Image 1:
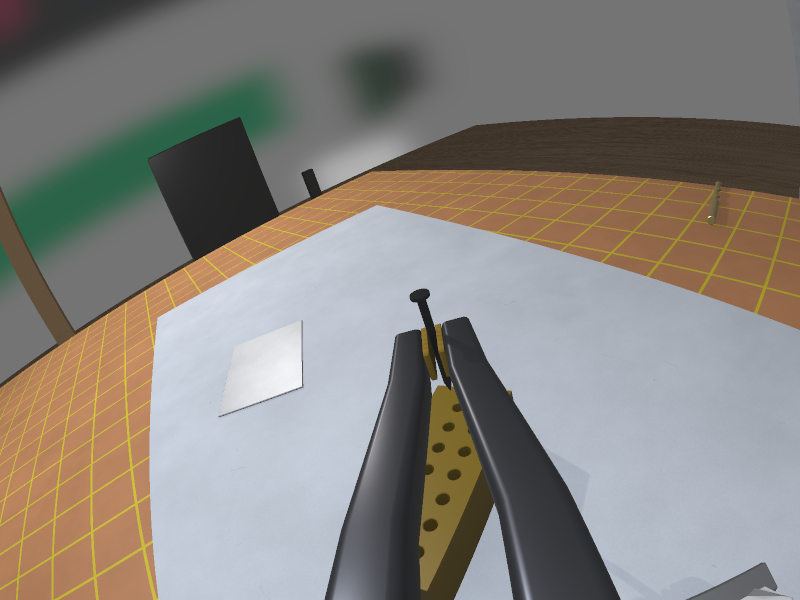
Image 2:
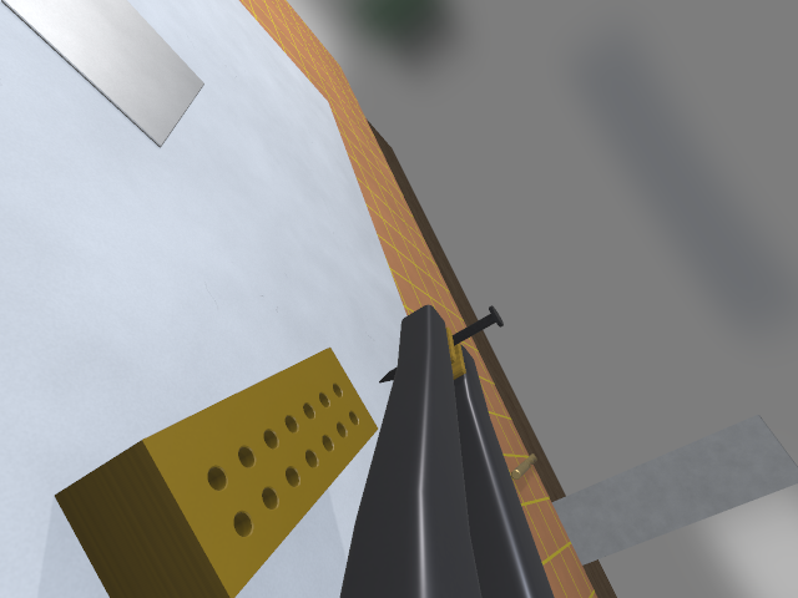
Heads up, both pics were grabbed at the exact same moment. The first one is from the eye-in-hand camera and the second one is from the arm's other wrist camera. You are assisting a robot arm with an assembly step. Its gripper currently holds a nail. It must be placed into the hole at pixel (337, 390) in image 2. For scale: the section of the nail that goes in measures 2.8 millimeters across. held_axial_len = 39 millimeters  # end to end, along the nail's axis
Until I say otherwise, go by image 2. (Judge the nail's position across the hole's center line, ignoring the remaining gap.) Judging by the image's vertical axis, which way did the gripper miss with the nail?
Down

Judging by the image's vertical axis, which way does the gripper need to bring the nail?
Up

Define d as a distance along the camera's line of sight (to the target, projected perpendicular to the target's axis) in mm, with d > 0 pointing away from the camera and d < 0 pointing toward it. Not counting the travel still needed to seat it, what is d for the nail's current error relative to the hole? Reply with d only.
-6.9

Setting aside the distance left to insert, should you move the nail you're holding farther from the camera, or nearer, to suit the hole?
Farther
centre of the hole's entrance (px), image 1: [458, 407]
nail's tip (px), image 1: [450, 390]
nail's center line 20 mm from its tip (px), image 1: [435, 344]
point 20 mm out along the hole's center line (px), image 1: [445, 367]
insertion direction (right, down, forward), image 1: [0.30, 0.84, 0.46]
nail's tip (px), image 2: [379, 382]
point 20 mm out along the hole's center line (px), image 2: [390, 360]
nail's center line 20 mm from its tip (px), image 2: [437, 349]
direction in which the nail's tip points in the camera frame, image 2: [-0.82, 0.50, 0.28]
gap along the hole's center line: 16.3 mm
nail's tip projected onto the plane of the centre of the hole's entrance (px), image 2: [334, 407]
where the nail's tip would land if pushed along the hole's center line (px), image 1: [460, 421]

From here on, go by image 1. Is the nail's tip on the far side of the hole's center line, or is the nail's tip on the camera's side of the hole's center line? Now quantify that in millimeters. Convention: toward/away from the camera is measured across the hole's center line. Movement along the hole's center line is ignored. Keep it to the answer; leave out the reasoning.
8.0 mm to the camera's side
